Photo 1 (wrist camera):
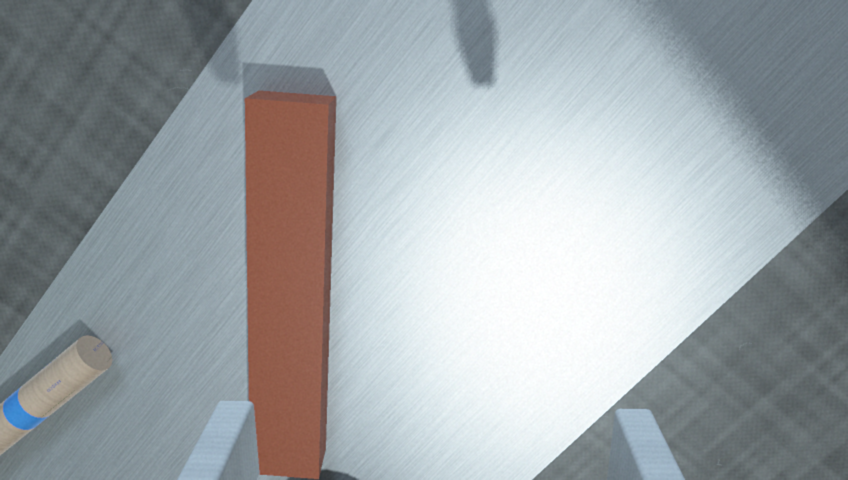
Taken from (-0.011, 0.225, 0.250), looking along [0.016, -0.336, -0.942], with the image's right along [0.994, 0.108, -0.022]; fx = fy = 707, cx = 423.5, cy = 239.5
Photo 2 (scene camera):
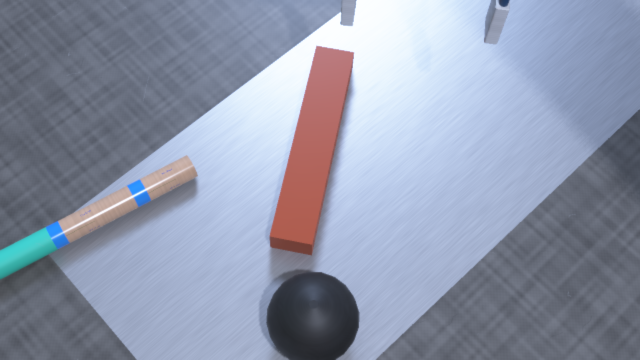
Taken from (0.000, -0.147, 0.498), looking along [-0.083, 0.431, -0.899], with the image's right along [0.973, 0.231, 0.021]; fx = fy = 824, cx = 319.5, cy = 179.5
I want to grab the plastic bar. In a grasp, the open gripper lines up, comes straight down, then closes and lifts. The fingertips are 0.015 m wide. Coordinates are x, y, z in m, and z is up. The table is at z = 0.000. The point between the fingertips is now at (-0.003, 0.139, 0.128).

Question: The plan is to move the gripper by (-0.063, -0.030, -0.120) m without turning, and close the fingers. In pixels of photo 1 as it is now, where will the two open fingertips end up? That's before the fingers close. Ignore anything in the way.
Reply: (166, 297) and (356, 300)

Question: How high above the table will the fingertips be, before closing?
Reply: 0.008 m

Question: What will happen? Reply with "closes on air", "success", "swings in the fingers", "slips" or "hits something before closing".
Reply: success

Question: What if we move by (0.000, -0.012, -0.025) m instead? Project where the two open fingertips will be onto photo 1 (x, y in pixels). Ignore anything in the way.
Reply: (281, 417) and (576, 423)

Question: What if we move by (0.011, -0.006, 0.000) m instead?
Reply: (310, 470) and (658, 477)
